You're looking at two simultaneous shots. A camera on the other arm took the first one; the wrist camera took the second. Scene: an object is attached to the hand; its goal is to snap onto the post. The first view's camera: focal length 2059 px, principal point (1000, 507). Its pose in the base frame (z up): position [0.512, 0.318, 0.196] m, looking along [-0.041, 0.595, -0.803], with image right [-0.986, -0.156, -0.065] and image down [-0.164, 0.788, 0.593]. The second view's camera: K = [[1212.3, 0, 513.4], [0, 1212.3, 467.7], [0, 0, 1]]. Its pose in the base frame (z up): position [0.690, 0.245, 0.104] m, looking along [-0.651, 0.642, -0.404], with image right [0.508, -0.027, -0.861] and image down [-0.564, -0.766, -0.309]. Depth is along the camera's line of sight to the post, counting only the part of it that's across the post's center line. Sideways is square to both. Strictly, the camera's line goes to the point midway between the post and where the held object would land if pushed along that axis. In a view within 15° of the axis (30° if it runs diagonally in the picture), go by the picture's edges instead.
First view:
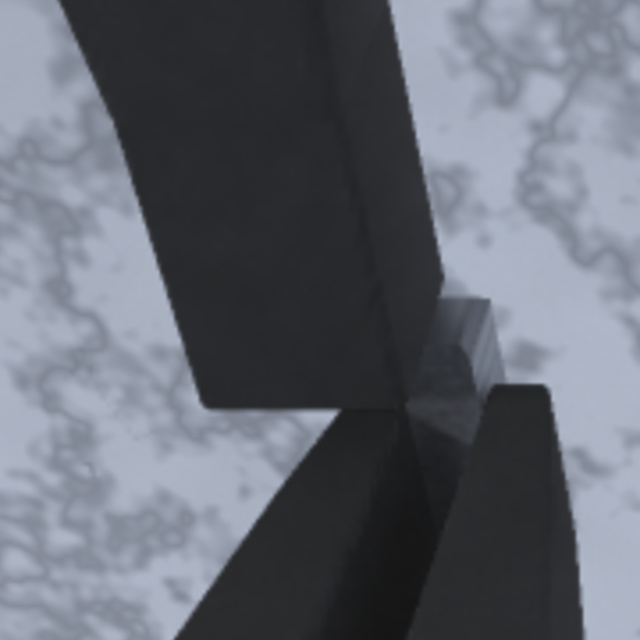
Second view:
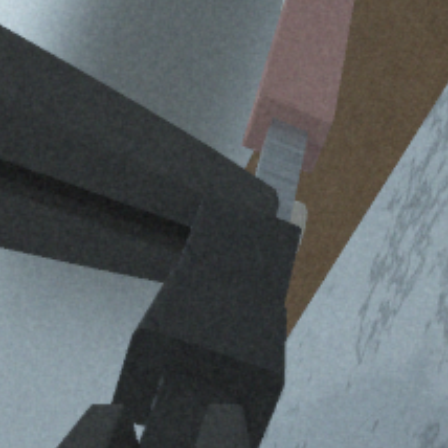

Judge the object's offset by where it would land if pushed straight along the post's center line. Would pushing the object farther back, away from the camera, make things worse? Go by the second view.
No
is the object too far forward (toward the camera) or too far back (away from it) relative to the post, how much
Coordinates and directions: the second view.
too far forward, 8 mm
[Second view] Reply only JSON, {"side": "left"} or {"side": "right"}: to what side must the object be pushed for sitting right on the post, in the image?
{"side": "right"}
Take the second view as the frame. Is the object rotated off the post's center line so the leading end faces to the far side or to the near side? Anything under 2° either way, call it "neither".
neither
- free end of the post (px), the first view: (441, 320)
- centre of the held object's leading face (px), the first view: (328, 341)
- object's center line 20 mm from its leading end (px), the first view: (267, 99)
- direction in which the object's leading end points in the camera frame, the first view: [-0.02, 0.75, 0.67]
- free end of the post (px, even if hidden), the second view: (251, 283)
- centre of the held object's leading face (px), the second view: (242, 243)
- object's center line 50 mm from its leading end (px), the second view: (186, 431)
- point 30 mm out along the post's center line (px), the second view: (226, 386)
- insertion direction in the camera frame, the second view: [-0.04, -0.65, 0.76]
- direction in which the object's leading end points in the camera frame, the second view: [-0.02, -0.65, 0.76]
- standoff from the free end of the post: 1 mm
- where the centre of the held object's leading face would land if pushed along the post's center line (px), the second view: (243, 240)
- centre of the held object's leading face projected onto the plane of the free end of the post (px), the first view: (330, 350)
